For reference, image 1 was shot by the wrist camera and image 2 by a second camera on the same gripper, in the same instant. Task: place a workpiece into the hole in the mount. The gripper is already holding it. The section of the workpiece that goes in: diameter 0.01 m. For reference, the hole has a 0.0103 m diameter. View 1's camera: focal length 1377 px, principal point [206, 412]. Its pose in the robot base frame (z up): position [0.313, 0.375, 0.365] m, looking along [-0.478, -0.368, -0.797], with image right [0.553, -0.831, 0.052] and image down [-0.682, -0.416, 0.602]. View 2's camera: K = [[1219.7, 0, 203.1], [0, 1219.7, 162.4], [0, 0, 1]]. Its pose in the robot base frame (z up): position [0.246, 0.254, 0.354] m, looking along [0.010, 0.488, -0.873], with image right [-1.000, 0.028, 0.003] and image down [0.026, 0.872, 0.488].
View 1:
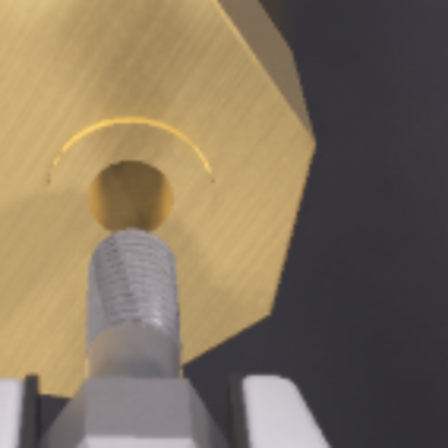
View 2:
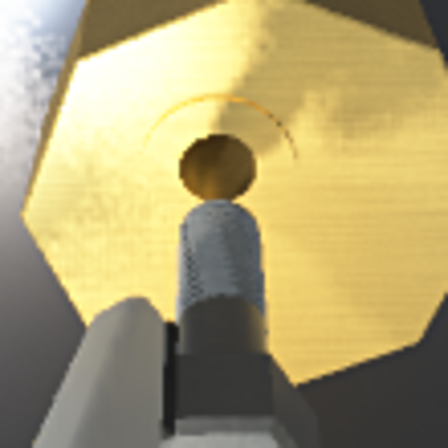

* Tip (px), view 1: [132, 265]
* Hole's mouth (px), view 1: [130, 199]
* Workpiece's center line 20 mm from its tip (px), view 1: [133, 367]
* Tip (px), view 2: [219, 232]
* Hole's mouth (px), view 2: [217, 168]
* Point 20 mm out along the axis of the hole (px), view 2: [220, 253]
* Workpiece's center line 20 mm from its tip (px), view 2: [221, 336]
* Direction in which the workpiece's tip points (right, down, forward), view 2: [0.00, -0.49, 0.87]
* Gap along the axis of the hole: 15.6 mm
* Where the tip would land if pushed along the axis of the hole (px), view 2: [217, 168]
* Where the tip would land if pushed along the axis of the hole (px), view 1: [131, 199]
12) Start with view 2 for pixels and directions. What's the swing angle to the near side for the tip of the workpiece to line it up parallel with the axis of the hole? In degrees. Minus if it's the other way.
-0.3
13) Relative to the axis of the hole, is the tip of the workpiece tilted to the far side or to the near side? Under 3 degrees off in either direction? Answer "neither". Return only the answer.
neither
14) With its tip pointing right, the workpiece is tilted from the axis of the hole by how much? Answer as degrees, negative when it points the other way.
+0.2
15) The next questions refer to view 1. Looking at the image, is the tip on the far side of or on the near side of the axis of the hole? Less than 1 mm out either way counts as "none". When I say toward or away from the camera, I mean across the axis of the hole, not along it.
none
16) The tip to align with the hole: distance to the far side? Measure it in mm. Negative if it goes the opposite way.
0.0
